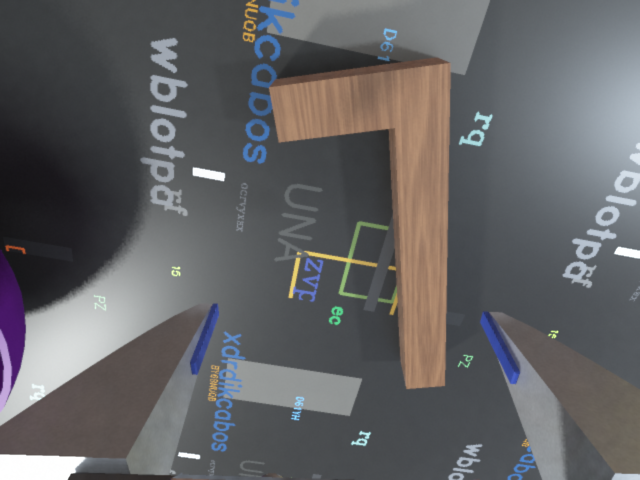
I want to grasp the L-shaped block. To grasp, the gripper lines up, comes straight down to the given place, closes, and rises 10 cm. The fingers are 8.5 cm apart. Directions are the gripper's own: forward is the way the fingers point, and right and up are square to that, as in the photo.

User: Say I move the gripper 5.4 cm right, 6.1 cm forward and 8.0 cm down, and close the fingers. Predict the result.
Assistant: It's held firmly, and lifts cleanly.
